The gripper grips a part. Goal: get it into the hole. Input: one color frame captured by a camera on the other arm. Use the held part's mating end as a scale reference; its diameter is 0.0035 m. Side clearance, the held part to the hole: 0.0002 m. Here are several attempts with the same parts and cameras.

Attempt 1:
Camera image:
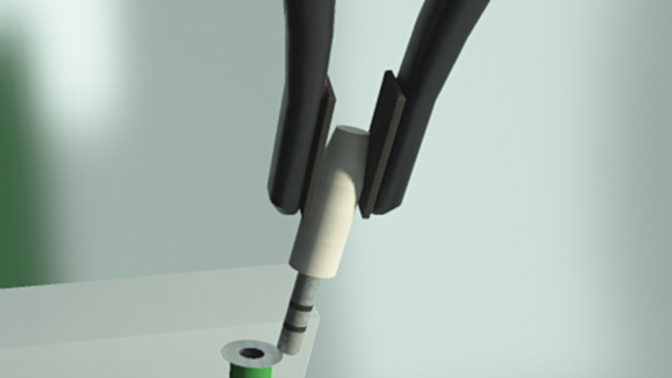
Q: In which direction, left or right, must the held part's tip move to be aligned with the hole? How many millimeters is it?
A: Left, 5.2 mm
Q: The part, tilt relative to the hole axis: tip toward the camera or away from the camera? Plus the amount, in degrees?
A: 0 degrees
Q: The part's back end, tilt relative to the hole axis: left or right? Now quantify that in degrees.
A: Right, 10 degrees
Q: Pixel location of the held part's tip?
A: [287, 351]
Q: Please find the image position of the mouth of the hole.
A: [251, 353]

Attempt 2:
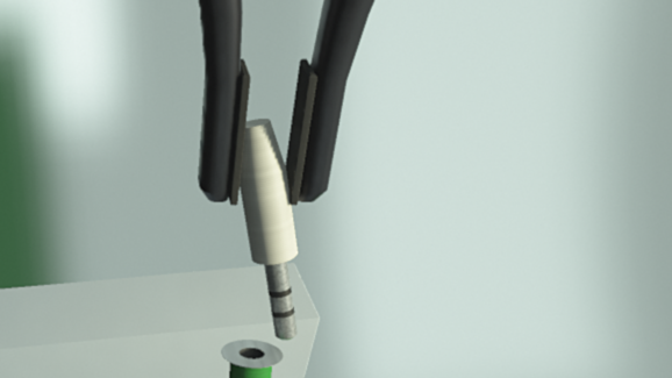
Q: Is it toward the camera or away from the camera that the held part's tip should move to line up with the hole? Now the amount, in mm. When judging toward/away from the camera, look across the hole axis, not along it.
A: Toward, 6.2 mm
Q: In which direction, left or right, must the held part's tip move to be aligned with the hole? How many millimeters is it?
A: Left, 5.1 mm
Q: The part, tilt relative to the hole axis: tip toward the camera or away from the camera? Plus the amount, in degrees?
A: Away, 3 degrees
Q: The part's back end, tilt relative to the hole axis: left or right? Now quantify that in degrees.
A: Left, 12 degrees
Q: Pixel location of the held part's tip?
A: [286, 336]
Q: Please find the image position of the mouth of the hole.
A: [251, 353]

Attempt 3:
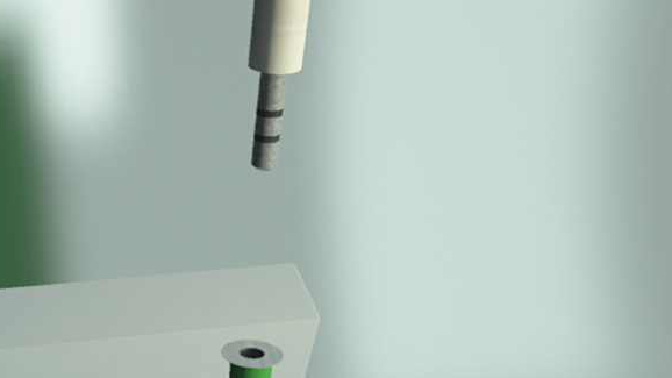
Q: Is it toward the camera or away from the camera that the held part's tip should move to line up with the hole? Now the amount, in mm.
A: Toward, 1.6 mm
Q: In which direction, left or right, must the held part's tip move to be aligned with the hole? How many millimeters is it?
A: Right, 0.4 mm
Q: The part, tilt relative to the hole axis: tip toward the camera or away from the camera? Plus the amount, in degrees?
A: Away, 8 degrees
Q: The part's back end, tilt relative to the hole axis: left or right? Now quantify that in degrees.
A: Right, 2 degrees
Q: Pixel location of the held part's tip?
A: [263, 167]
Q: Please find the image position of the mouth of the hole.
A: [251, 353]

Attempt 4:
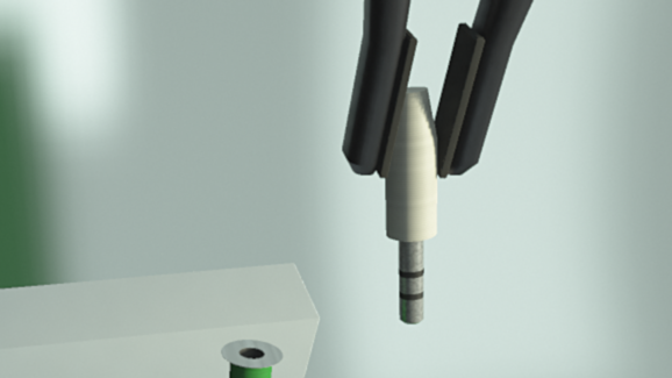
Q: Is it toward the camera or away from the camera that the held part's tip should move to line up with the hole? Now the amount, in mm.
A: Toward, 7.6 mm
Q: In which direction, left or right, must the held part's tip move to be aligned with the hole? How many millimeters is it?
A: Left, 22.6 mm
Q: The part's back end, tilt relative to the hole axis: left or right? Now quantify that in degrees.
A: Left, 9 degrees
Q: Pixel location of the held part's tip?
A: [411, 321]
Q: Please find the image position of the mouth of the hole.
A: [251, 353]
